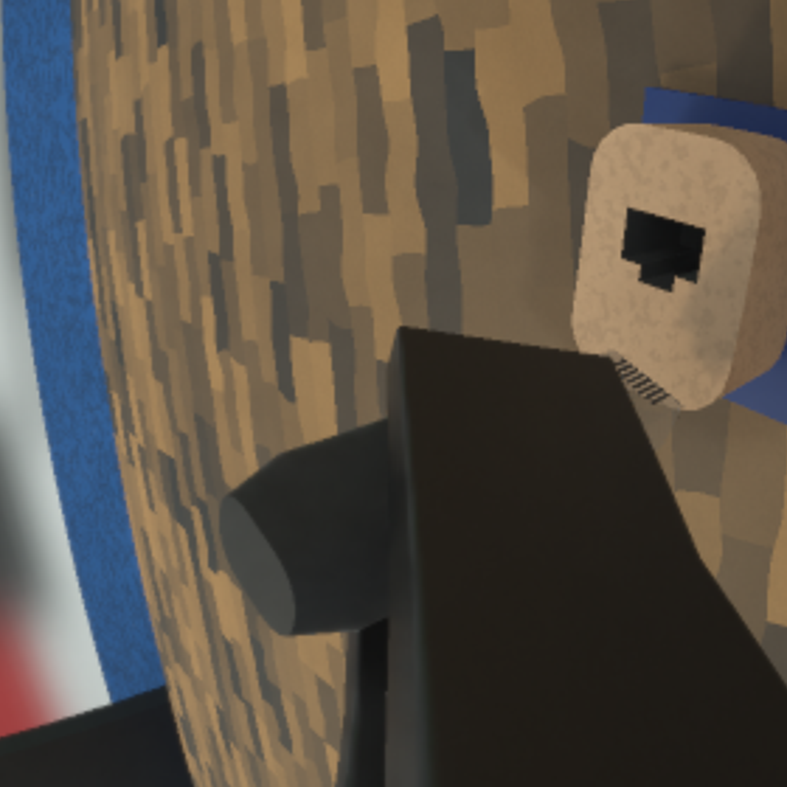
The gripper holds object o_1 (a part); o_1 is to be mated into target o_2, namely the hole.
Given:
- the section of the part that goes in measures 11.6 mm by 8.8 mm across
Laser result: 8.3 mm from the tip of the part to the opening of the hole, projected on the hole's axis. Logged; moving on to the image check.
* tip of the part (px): (638, 397)
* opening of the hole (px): (661, 244)
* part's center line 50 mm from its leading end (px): (272, 559)
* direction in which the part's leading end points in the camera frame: [0.80, -0.16, 0.58]
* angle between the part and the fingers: 55°
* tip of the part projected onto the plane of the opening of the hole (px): (675, 380)
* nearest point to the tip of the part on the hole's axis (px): (623, 252)
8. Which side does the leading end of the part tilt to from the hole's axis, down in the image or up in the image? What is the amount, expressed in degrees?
up, 1°
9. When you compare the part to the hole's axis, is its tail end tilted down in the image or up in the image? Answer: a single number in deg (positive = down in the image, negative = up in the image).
1
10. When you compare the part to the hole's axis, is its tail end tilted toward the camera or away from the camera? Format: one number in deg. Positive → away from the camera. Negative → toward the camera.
1
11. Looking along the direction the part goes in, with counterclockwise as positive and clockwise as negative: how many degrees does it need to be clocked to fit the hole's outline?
16°
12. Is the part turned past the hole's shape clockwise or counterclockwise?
clockwise
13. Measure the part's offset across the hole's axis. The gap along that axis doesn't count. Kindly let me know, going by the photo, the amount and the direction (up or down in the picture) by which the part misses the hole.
Down, 17 mm
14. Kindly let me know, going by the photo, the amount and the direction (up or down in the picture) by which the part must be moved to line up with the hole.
Up, 17 mm
